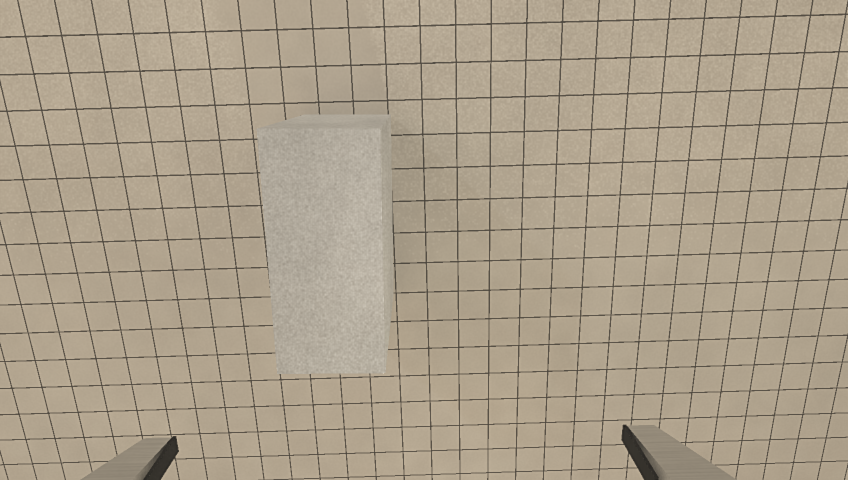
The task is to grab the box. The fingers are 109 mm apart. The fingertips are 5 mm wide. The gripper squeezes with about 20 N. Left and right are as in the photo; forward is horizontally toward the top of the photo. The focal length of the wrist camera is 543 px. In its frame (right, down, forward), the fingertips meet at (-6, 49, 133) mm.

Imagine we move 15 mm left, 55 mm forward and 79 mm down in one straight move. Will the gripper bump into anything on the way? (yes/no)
yes
